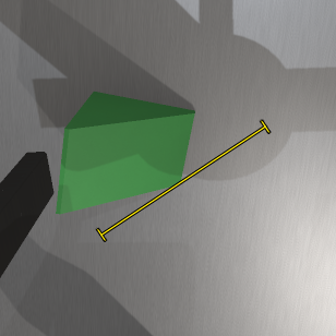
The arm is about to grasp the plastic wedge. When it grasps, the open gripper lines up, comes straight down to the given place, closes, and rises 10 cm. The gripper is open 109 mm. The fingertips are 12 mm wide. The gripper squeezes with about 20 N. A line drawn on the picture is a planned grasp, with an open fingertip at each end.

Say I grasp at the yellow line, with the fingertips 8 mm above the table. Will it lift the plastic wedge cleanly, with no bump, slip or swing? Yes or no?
No
